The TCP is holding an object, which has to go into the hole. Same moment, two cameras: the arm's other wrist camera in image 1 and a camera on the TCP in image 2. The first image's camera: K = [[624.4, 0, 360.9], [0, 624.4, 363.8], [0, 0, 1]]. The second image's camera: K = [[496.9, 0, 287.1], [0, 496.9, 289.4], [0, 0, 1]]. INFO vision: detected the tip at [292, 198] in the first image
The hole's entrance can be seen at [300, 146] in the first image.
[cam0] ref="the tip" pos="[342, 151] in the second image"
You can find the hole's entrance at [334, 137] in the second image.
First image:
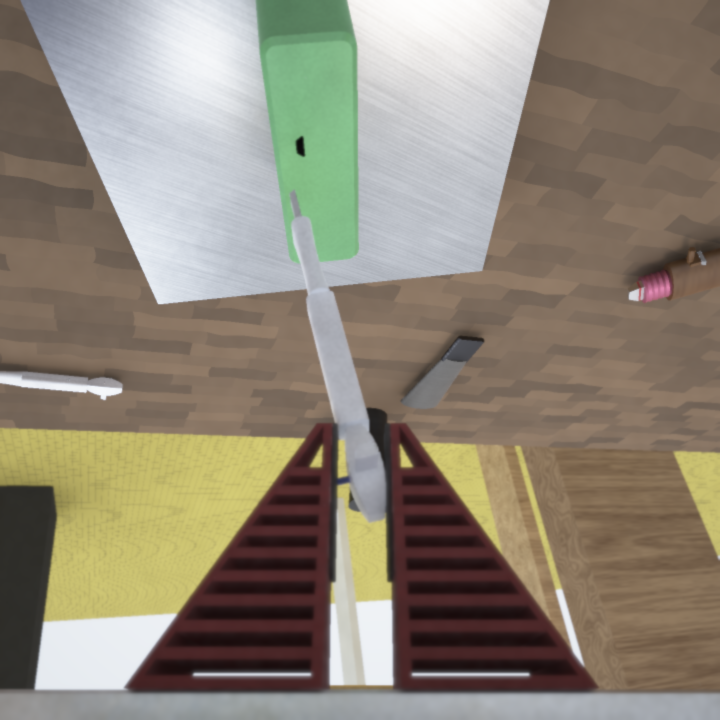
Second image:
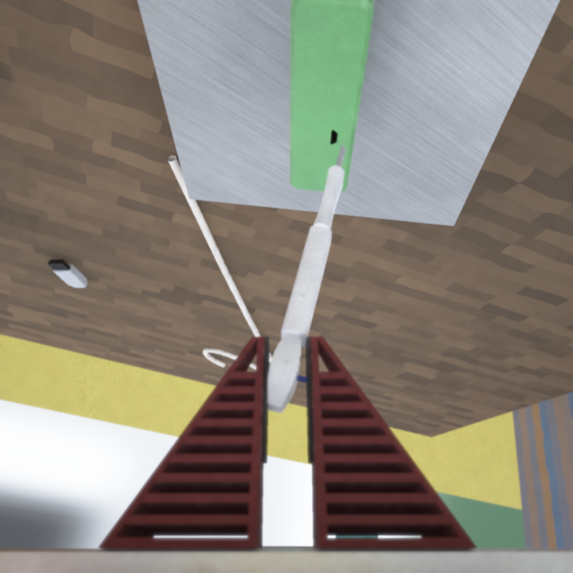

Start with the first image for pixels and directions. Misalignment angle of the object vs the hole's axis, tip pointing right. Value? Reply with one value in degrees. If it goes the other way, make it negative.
-6

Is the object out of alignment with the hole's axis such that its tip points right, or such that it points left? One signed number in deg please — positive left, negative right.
6

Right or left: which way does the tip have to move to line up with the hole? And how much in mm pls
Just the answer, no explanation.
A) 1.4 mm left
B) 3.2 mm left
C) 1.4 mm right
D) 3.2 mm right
D

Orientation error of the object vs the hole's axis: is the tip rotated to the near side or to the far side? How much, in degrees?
Near side, 1°

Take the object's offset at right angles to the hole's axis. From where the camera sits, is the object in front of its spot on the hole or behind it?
behind
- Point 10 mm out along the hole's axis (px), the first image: [303, 174]
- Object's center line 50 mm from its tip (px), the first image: [337, 367]
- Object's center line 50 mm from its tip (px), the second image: [306, 287]
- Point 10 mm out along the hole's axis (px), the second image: [331, 159]
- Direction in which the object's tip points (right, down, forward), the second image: [0.24, -0.83, 0.50]
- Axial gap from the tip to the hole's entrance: 11.7 mm
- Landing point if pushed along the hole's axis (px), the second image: [345, 124]
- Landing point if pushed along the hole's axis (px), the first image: [289, 166]
